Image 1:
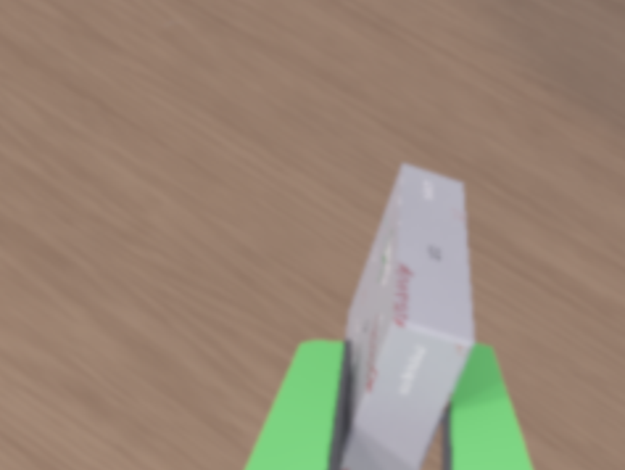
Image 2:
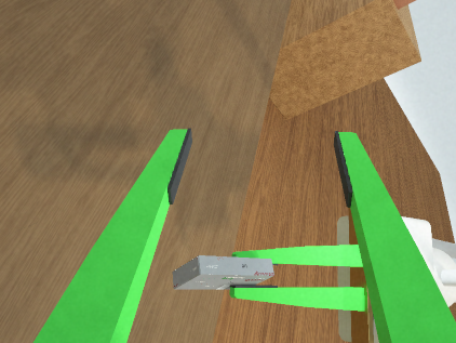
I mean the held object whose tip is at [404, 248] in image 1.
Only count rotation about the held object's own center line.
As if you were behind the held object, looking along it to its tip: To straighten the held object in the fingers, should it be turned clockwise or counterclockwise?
counterclockwise
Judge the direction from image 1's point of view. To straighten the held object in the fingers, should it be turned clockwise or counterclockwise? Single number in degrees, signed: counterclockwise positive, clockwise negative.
18.3
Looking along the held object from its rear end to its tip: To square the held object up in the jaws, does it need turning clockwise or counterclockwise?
counterclockwise
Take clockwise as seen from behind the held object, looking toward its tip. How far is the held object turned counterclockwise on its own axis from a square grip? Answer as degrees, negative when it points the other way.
-18.3
